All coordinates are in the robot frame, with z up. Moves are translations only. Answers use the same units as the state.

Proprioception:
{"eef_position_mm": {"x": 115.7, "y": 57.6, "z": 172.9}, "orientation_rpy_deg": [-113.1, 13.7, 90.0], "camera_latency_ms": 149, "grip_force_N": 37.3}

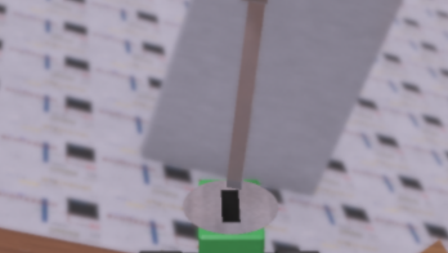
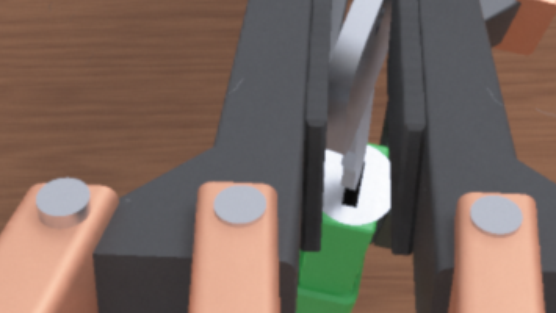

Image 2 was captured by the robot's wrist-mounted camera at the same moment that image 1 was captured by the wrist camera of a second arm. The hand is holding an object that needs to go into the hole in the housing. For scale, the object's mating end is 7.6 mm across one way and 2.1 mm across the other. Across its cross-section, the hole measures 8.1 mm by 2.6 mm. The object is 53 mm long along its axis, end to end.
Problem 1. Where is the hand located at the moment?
{"x": 115.7, "y": 57.6, "z": 172.9}
